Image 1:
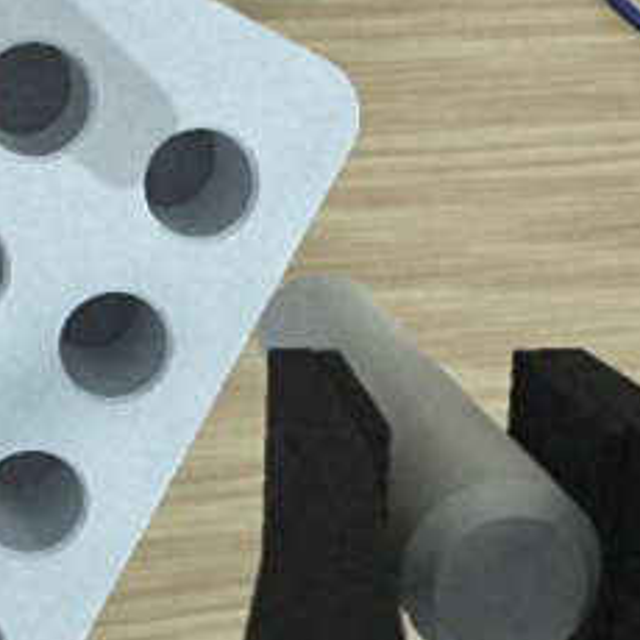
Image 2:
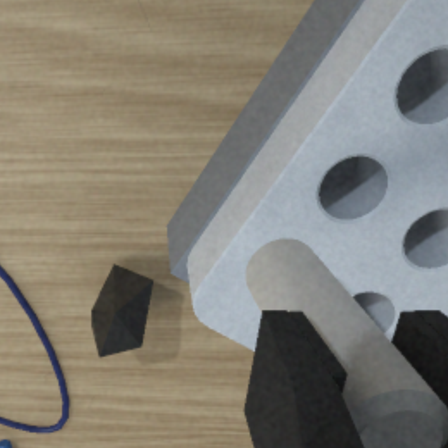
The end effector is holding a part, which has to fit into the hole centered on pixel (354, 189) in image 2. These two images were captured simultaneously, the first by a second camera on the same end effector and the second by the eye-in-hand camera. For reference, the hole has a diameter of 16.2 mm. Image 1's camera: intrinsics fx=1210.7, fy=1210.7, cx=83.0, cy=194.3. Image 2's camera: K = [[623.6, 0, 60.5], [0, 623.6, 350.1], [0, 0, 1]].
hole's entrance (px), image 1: [113, 346]
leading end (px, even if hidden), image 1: [315, 328]
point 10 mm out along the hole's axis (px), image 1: [124, 368]
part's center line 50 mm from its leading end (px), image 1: [452, 510]
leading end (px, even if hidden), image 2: [278, 268]
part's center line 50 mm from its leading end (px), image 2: [363, 392]
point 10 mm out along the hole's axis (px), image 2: [366, 202]
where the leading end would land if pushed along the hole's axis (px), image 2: [259, 225]
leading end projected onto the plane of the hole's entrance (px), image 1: [258, 275]

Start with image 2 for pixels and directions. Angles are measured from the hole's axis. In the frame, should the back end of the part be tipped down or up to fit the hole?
down

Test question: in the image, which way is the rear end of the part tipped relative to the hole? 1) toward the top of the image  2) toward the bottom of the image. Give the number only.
1

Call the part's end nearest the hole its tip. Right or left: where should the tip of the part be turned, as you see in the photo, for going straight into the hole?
right

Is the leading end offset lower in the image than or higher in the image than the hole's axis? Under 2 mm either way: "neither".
lower

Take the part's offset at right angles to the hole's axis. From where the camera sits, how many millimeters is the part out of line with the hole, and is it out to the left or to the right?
21.5 mm, to the left

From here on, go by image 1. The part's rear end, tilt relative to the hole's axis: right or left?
left

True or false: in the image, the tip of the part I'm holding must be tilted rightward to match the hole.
False
